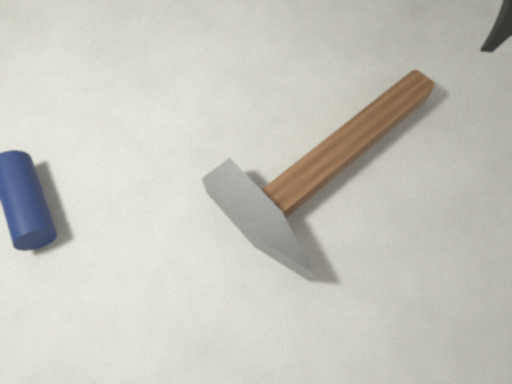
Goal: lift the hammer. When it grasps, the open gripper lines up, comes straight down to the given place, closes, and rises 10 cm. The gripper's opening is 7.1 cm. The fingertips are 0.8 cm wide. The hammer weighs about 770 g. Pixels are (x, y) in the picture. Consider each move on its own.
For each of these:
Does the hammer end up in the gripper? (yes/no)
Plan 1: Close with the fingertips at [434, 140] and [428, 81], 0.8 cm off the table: no
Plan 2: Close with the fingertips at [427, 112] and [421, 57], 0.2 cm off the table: no
